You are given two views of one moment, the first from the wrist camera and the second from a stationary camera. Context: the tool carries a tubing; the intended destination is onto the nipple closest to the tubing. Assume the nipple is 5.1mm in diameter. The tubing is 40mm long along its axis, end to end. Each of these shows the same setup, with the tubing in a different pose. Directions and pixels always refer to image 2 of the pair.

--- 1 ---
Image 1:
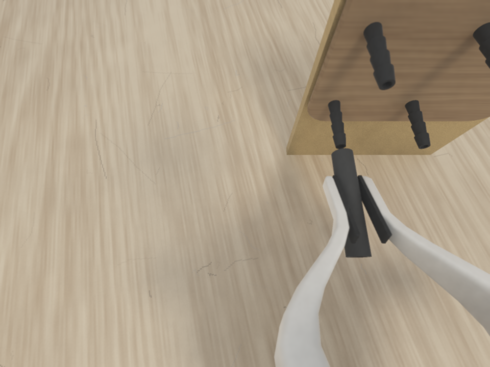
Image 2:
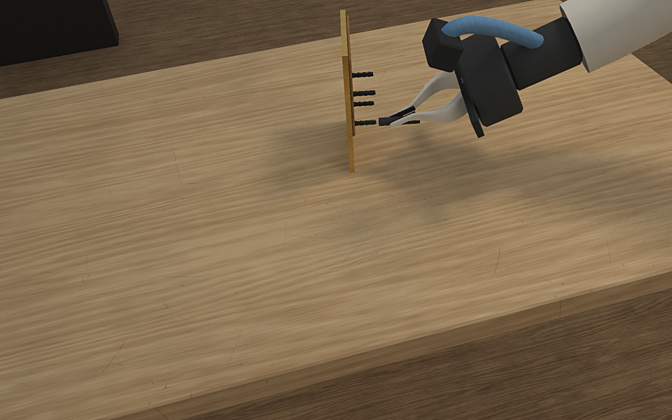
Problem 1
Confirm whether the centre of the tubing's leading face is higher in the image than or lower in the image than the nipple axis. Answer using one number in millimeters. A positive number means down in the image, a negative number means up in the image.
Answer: 0.0

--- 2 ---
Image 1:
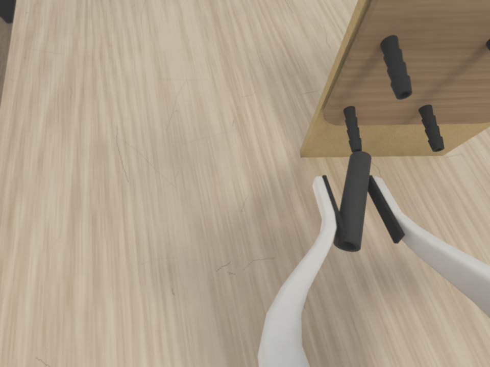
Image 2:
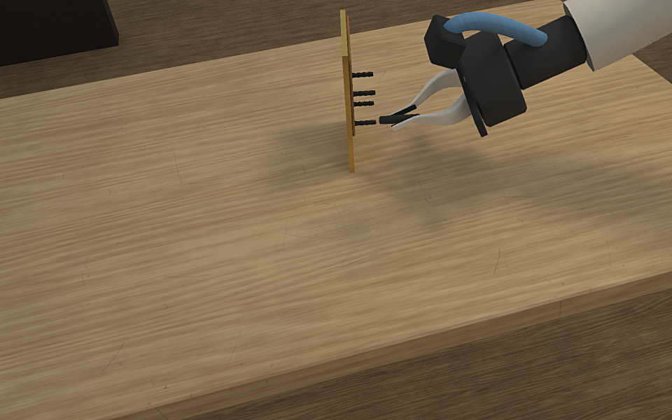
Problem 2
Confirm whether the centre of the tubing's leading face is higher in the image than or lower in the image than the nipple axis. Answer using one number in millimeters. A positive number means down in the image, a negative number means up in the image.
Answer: -1.5

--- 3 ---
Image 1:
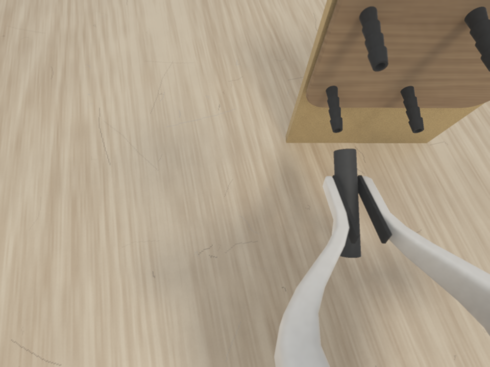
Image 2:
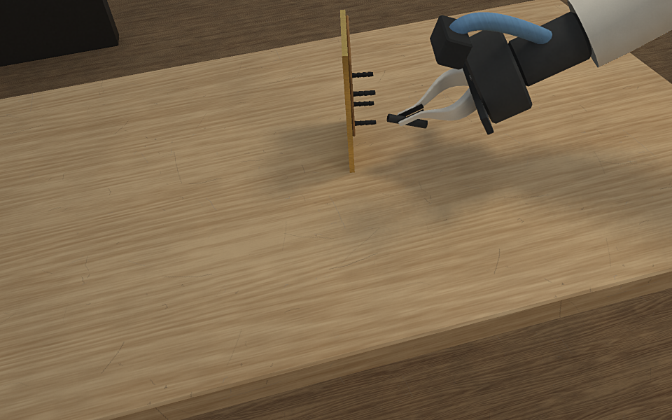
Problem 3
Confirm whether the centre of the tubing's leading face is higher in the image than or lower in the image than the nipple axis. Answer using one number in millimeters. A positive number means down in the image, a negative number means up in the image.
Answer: -3.5
